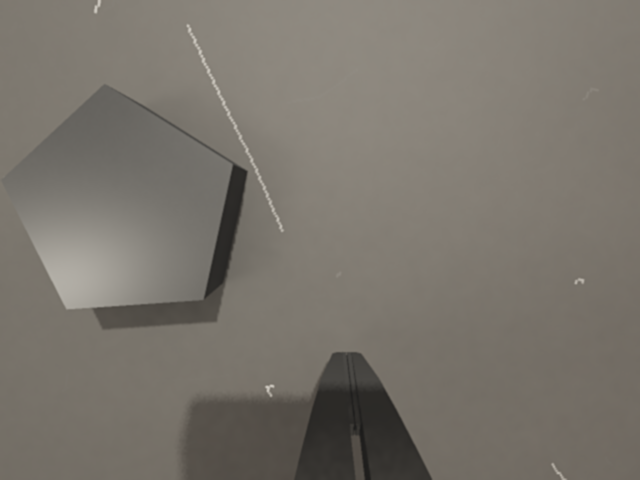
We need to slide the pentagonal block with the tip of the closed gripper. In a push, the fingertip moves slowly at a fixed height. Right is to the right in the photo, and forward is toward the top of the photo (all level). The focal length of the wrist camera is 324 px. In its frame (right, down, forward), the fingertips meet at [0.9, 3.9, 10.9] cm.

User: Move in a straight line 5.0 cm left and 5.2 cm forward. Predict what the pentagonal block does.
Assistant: It slides, and turns counterclockwise by about 15° (seen from above).

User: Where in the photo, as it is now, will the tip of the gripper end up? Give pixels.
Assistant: [188, 199]
